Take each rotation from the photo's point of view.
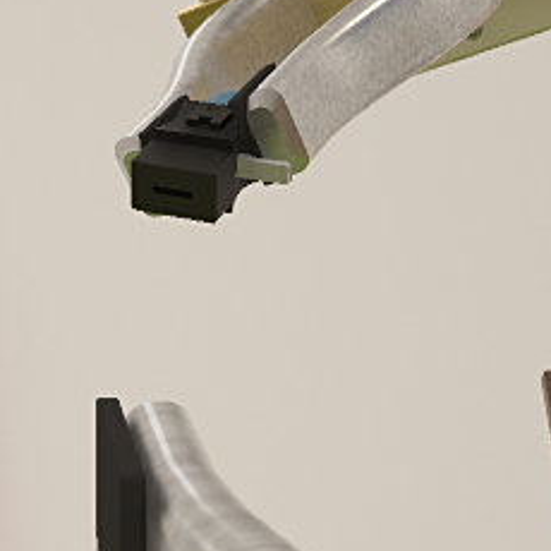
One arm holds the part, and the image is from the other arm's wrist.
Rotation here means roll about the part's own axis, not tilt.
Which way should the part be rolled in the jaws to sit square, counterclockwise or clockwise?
Counterclockwise
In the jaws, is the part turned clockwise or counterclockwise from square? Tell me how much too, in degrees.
26.9 degrees clockwise
